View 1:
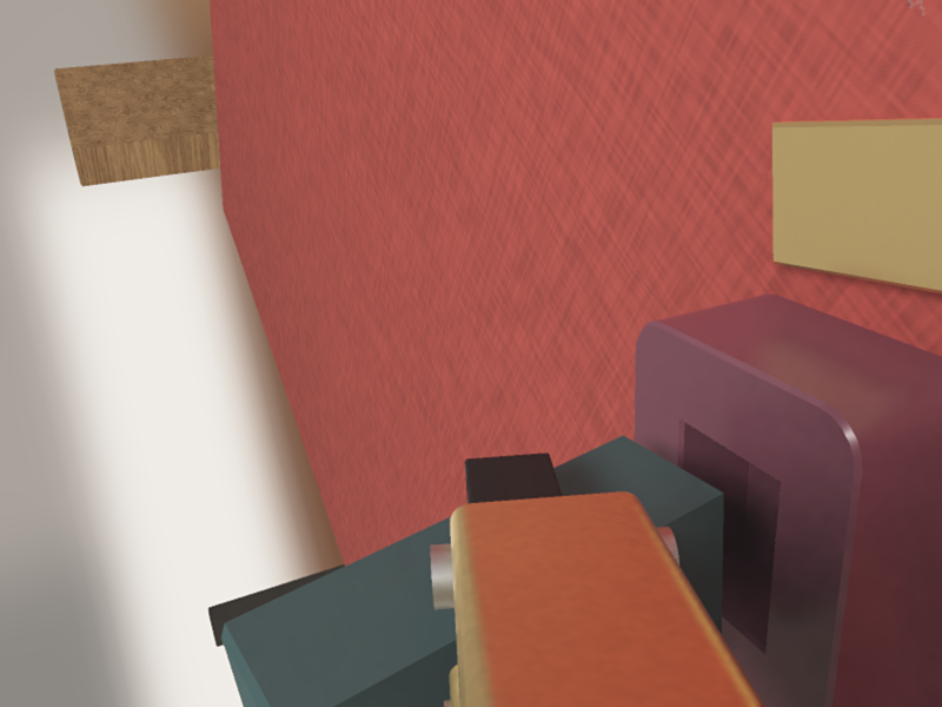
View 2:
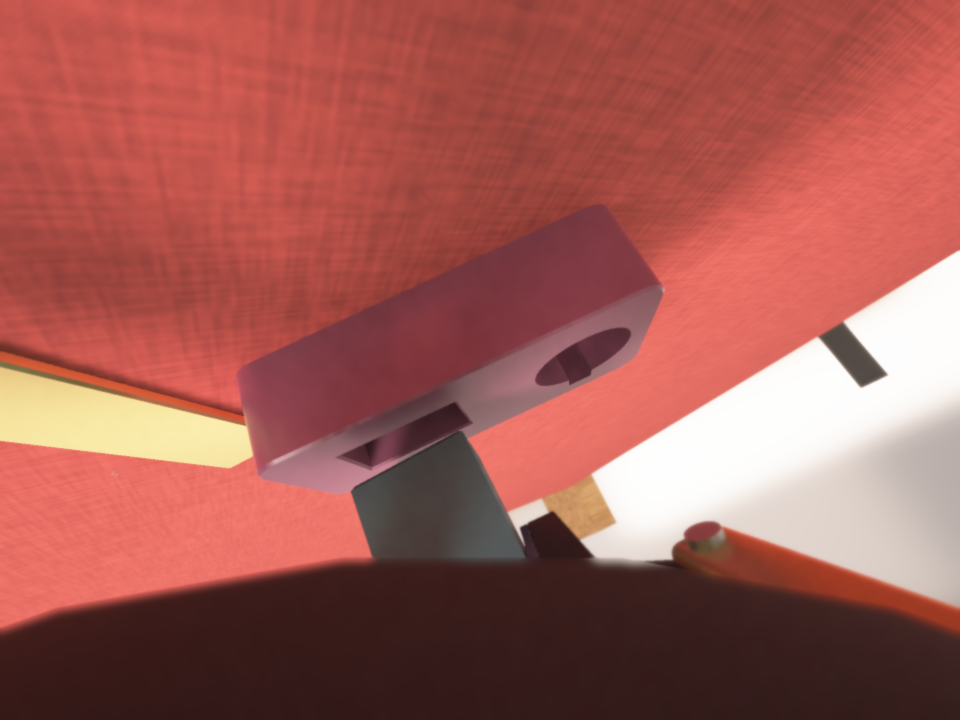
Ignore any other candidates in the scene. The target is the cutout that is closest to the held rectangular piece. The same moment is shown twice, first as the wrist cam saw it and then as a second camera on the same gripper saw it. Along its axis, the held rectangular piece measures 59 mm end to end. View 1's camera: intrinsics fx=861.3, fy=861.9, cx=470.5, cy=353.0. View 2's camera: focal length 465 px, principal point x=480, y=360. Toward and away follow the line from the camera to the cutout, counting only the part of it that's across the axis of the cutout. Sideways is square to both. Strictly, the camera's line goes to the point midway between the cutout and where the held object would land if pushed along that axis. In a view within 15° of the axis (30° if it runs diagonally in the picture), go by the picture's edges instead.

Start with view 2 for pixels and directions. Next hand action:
Swing the held rectangular piece's tail end 2.5° to the left and 7.9° away from the viewer, pivoting on its tip. Shift the held rectangular piece 1 mm to the right and 1 mm toward the viewer. Then guide it straight in.
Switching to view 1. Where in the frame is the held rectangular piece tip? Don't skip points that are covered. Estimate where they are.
x=676, y=537
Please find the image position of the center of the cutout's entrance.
x=721, y=533
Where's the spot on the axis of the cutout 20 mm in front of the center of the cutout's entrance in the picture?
x=599, y=577
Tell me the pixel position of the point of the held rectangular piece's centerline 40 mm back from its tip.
x=425, y=677
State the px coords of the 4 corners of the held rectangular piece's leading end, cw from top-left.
x=632, y=440, x=723, y=493, x=721, y=636, x=637, y=573
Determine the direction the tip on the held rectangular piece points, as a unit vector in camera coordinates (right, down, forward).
[0.84, -0.32, 0.44]
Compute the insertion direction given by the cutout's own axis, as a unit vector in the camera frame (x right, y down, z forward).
[0.91, -0.21, 0.36]
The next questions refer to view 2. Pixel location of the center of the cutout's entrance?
x=410, y=438
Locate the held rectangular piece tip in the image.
x=419, y=468
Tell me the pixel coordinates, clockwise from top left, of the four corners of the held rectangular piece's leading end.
x=354, y=486, x=457, y=430, x=473, y=454, x=384, y=502
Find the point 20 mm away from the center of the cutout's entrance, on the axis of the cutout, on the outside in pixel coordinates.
x=442, y=526
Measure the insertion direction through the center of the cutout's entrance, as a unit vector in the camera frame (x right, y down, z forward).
[-0.39, -0.84, 0.38]
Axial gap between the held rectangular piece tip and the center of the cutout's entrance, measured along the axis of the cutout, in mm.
7 mm
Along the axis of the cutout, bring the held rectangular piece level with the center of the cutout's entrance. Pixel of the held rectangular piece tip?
x=408, y=441
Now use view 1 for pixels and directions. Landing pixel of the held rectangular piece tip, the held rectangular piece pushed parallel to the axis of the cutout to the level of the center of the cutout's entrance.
x=715, y=523
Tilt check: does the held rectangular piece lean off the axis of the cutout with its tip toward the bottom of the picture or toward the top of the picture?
Up
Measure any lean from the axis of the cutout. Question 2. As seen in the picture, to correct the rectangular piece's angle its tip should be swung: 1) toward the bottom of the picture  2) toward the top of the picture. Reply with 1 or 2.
1
